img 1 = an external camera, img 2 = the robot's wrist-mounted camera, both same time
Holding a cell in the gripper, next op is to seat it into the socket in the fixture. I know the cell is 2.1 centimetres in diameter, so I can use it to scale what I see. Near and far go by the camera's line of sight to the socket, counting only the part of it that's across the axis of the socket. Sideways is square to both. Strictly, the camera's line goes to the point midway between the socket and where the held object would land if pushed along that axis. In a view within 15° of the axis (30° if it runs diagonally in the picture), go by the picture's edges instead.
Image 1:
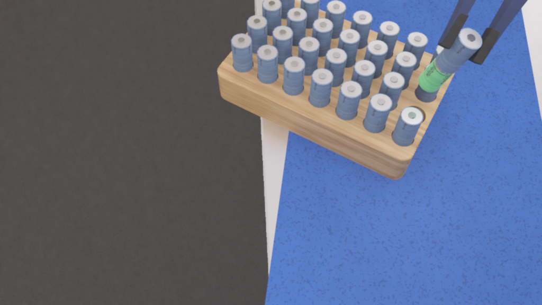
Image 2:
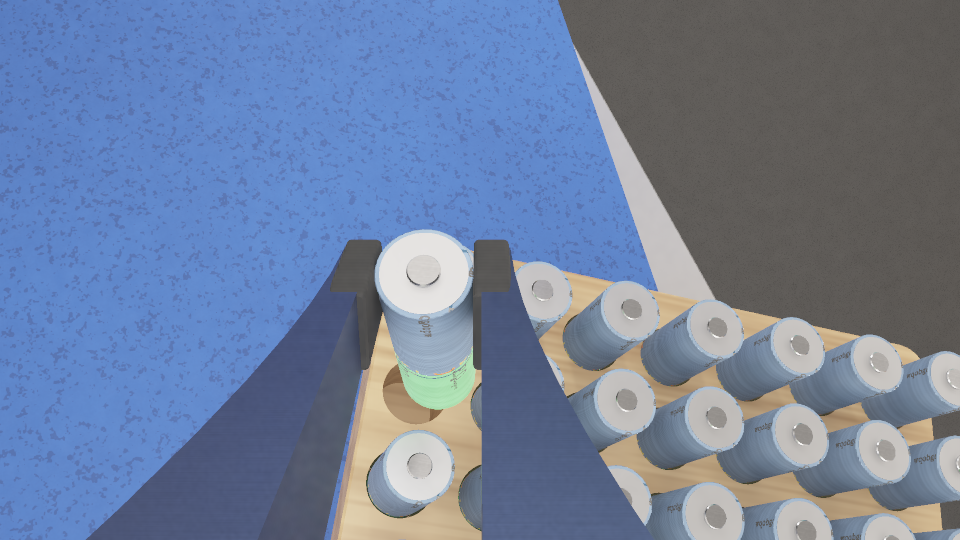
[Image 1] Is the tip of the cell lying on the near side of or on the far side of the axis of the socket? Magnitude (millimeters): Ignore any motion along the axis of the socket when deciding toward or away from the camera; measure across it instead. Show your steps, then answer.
Image 1: tip at [428, 82], socket at [414, 114]
Image 2: tip at [439, 374], socket at [415, 391]
Let g be the gap along the axis, d the offset away from image 1's camera, and s the offset to the right in image 1
s ≈ 0.0 mm
In image 1 it looks 32.1 mm out along the axis: 0.62 g + 0.78 d = 32.1
In image 2 it looks 7.8 mm out along the axis: 0.28 g - 0.84 d - 0.47 s = 7.8
Solving: g = 44.7 mm, d = 5.6 mm
Answer: 5.6 mm to the far side

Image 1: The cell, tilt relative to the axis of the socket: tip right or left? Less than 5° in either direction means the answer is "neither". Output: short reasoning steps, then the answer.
Tip at [428, 82]
50 mm back along its center line: [457, 52]
If it were straight, that would be at [444, 45]
The difference has a component of 14.5 px right
At about 1.22 px/mm, that's 14.5 / 1.22 = 11.9 mm
Its upper end leans asin(11.9 / 50) = 14° that way, so its tip points left
Answer: Left

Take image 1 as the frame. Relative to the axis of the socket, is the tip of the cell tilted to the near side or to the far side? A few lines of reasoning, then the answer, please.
Tip at [428, 82]
50 mm back along its center line: [457, 52]
If it were straight, that would be at [444, 45]
The difference has a component of 1.5 px to the near side
At about 0.86 px/mm, that's 1.5 / 0.86 = 1.7 mm
Its upper end leans asin(1.7 / 50) = 2° that way, so its tip points to the far side
Answer: Far side
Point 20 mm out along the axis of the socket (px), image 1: [419, 102]
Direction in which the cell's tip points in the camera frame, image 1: [-0.20, 0.38, 0.90]
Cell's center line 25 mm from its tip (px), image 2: [434, 344]
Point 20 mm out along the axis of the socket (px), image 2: [425, 376]
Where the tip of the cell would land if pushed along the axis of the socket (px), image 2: [413, 407]
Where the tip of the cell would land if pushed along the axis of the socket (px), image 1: [416, 110]
